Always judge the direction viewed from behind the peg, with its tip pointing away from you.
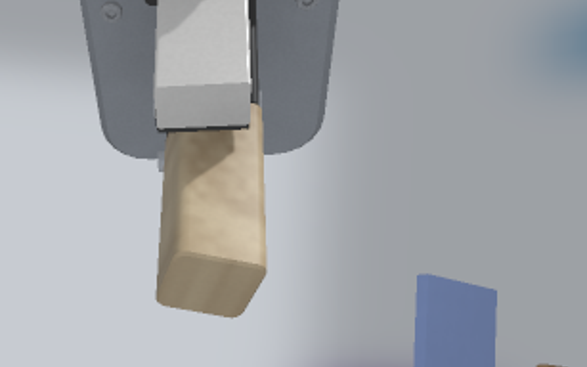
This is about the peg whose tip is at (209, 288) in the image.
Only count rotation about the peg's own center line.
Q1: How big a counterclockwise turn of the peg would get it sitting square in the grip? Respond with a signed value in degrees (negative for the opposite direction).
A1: -18
